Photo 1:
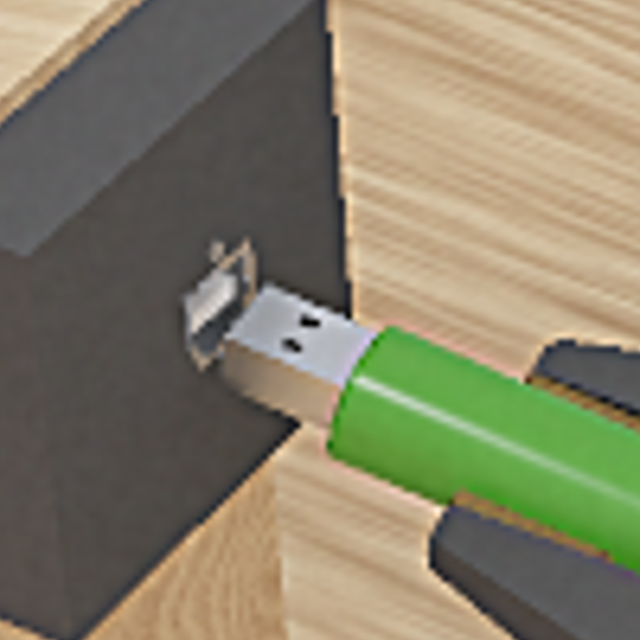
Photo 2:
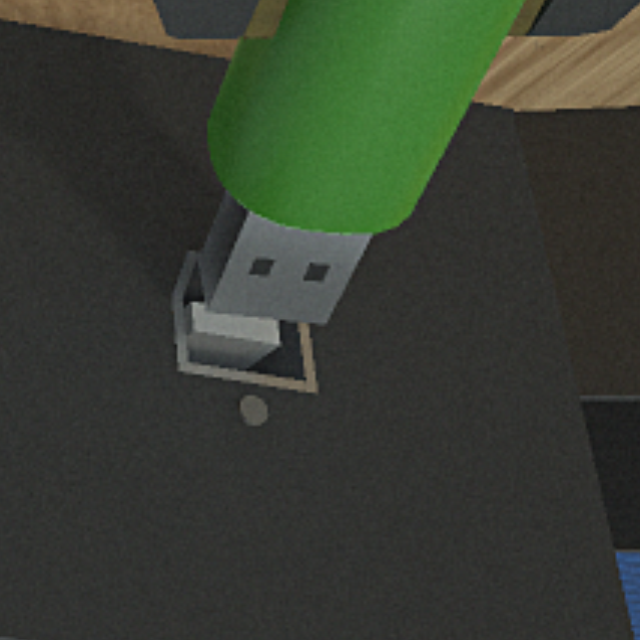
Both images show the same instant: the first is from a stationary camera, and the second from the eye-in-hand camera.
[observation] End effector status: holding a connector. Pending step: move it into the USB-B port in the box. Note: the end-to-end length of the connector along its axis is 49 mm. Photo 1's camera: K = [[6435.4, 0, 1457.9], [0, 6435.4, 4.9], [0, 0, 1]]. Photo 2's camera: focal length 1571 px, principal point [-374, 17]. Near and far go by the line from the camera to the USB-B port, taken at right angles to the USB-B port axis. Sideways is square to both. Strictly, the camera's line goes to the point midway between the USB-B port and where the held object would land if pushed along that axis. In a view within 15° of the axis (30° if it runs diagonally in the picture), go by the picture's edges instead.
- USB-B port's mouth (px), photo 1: [220, 308]
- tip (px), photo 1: [238, 337]
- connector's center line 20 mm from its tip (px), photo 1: [437, 424]
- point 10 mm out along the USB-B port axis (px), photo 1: [311, 344]
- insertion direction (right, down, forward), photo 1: [-0.89, -0.31, 0.34]
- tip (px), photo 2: [256, 278]
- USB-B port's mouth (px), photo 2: [241, 319]
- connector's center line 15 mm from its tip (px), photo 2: [321, 134]
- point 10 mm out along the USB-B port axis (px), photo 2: [312, 262]
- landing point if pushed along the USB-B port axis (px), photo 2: [242, 289]
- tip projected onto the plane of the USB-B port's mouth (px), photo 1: [219, 330]
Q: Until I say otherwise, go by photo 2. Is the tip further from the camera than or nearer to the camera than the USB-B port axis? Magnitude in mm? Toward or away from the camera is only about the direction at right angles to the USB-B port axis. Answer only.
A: 2 mm further
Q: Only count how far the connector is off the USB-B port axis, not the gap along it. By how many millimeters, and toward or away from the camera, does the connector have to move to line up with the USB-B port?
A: 2 mm toward the camera.
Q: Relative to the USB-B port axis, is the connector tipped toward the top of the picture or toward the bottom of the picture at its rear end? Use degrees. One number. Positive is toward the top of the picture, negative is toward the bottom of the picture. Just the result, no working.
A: 16
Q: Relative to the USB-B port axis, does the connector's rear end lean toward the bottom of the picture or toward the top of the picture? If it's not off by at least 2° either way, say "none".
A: up
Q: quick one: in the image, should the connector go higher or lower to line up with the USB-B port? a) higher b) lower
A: b
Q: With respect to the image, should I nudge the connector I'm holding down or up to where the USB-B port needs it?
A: down
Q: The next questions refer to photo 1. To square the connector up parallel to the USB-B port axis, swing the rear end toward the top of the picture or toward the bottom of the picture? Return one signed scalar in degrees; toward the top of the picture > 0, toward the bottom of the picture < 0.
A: 2
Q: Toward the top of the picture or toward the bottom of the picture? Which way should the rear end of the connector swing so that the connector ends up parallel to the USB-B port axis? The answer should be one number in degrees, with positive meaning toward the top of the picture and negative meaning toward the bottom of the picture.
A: 2
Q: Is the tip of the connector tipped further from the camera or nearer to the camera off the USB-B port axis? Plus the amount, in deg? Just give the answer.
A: 16° nearer
